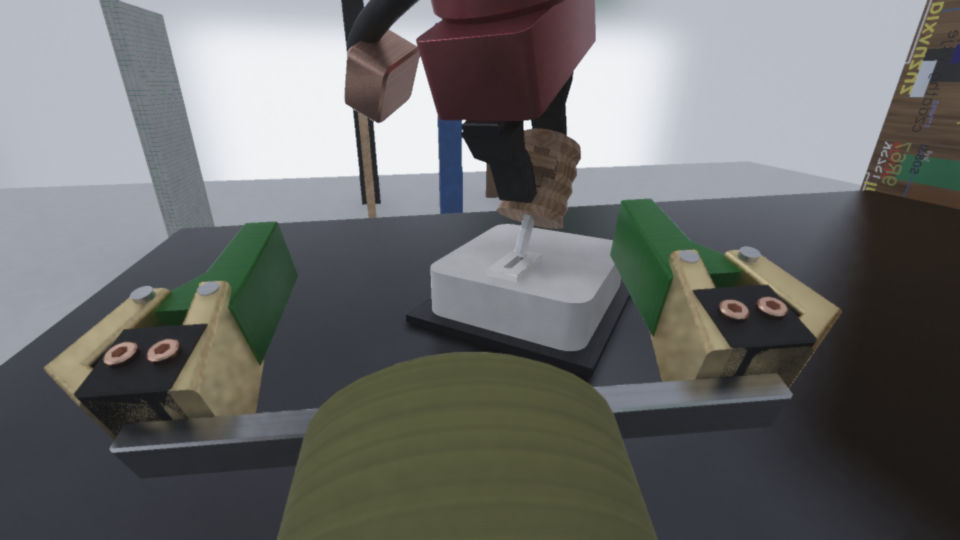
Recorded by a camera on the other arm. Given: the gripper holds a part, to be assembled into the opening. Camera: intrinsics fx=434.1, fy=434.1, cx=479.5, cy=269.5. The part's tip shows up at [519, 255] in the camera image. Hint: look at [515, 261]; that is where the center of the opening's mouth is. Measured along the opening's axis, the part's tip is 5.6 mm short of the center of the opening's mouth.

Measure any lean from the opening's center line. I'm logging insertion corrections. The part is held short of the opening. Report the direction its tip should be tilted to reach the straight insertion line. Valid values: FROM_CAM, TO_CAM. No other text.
FROM_CAM
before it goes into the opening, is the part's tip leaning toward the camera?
yes
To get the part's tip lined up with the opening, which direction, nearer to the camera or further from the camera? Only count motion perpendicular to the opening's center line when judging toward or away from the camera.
Further
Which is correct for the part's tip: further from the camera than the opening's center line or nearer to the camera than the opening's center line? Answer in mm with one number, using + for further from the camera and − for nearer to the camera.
-5.6
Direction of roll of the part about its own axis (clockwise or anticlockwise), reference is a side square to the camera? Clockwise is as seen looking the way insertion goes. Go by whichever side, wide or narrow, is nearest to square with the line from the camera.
Clockwise
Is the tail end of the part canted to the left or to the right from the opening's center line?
Right
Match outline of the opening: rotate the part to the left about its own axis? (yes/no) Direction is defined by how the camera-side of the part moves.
Yes
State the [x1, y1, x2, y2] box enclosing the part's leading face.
[514, 252, 524, 258]
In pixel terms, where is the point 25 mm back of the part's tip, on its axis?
[531, 210]
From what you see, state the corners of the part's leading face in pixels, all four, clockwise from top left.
[514, 252], [520, 254], [524, 258], [518, 256]
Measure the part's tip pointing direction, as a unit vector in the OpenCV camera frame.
[-0.26, 0.97, -0.01]
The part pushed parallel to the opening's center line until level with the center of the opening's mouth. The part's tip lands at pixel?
[519, 264]
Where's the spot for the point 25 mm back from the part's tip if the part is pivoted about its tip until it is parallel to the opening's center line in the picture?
[521, 210]
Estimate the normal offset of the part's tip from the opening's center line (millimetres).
5.9
